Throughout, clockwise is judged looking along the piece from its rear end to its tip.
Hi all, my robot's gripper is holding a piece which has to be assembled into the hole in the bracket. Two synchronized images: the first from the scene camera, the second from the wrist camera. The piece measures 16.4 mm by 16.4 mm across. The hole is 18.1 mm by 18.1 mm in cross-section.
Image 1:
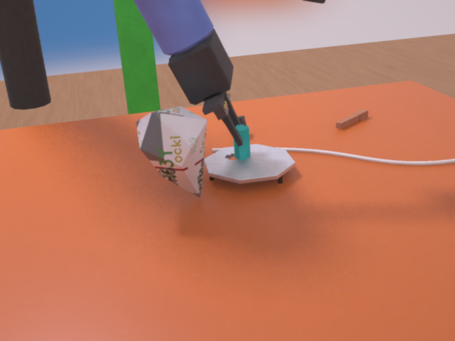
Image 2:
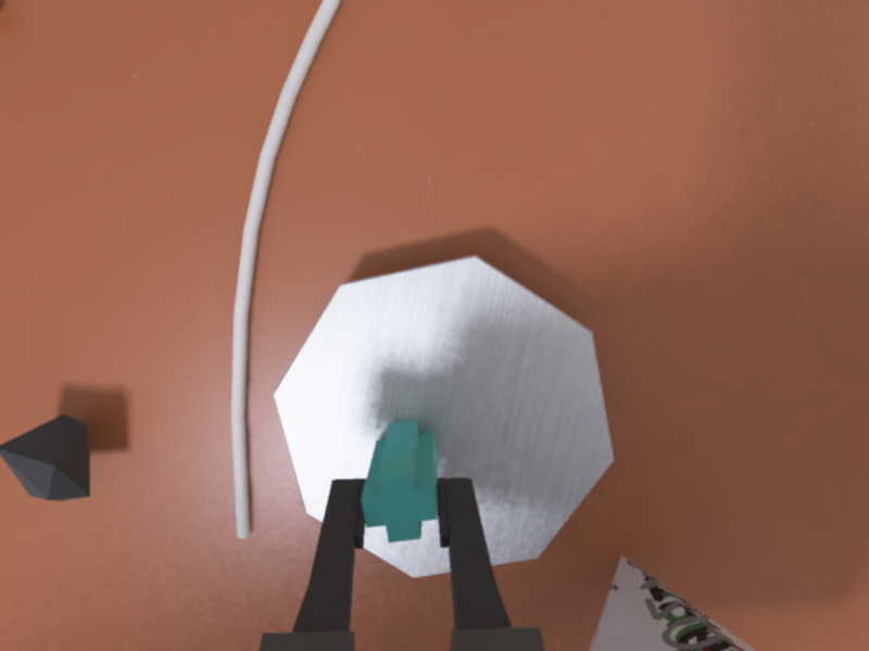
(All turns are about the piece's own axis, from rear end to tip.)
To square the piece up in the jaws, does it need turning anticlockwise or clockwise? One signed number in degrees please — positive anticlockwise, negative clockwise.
-9
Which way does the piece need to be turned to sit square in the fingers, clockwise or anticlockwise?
clockwise
